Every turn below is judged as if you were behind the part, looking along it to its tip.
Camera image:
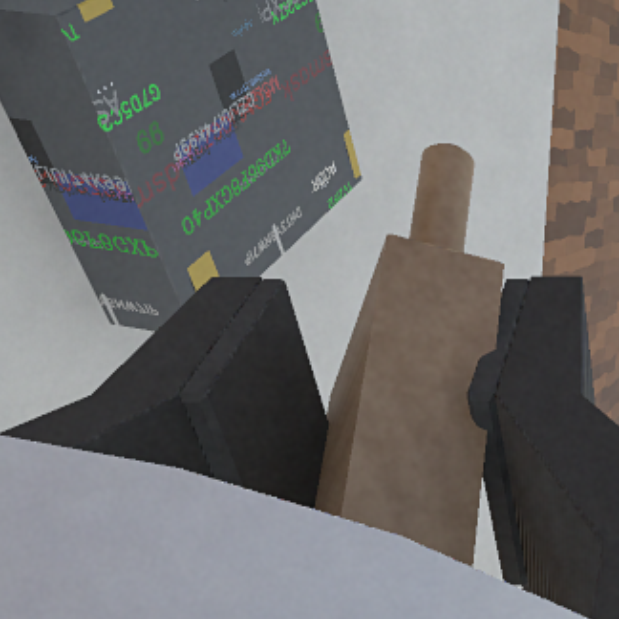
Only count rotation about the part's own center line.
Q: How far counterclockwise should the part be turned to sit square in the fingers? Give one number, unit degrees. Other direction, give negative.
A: 27.1
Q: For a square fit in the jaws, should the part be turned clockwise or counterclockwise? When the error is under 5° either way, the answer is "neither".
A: Counterclockwise
